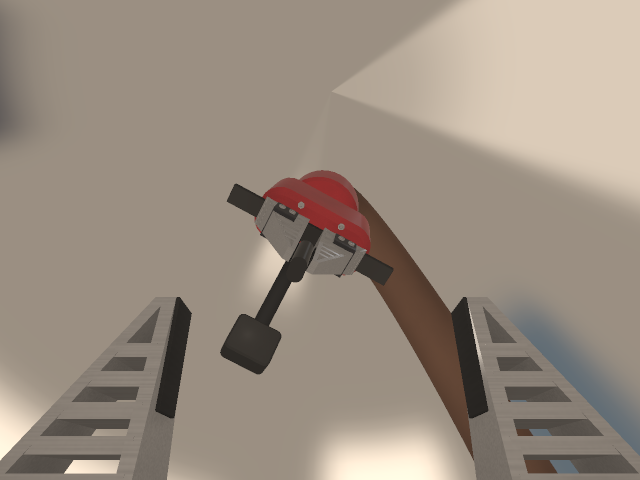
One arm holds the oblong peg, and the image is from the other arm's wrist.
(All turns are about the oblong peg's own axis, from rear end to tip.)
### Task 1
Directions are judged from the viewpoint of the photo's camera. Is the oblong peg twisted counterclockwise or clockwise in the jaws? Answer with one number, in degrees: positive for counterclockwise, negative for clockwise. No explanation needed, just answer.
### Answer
6
